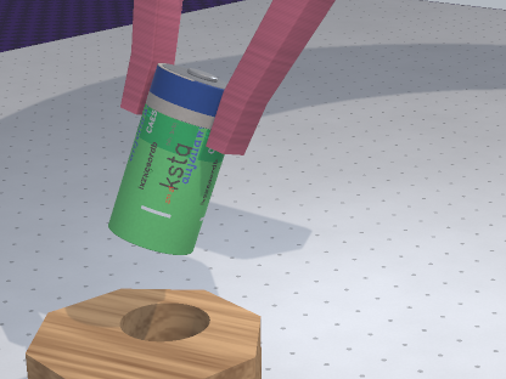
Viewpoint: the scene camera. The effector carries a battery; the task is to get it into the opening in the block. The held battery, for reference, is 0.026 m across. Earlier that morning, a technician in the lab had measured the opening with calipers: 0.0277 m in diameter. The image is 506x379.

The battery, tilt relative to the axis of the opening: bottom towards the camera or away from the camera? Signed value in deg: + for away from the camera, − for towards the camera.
-6

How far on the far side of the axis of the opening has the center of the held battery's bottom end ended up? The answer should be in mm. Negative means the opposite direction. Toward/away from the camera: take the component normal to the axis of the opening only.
-3.5

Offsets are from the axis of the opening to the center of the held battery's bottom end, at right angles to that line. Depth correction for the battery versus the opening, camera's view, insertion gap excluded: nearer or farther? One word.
farther
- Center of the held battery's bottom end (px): (150, 238)
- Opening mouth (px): (165, 321)
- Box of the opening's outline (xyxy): [119, 302, 209, 341]
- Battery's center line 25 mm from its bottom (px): (175, 159)
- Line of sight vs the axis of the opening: 65 degrees
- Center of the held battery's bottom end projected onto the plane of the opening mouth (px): (154, 327)
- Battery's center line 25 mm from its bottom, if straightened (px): (146, 157)
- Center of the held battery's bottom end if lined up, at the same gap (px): (161, 234)
